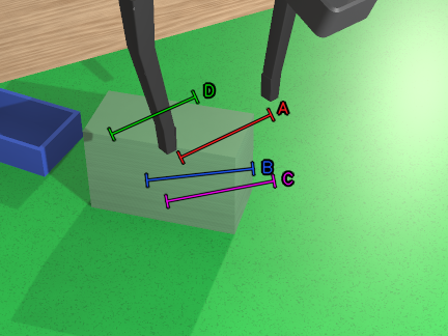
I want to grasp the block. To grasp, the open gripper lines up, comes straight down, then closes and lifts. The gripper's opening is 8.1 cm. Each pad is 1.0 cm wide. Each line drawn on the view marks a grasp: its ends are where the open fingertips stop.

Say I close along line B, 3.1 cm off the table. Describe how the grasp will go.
A finger hits the block on the way in.
